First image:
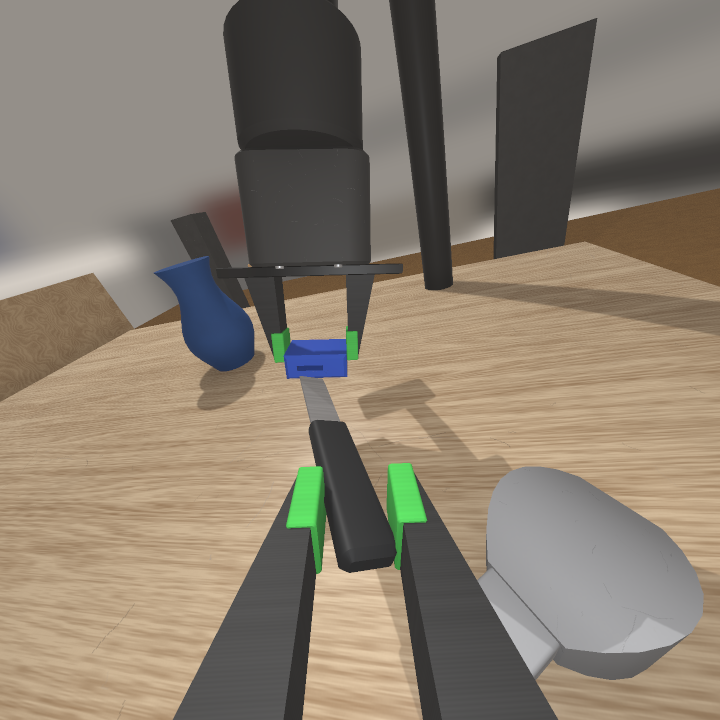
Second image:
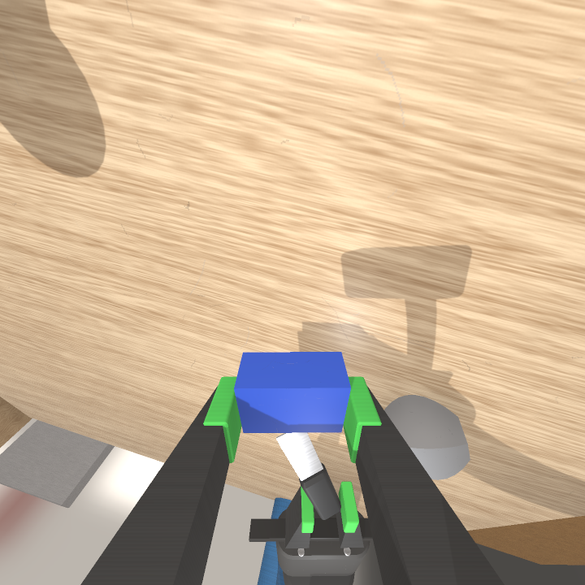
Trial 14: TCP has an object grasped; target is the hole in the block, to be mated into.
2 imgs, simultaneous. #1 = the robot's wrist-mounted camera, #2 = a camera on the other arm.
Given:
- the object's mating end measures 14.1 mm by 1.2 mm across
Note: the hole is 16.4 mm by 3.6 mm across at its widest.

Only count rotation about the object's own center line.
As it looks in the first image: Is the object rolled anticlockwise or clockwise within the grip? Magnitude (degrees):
18.3° clockwise
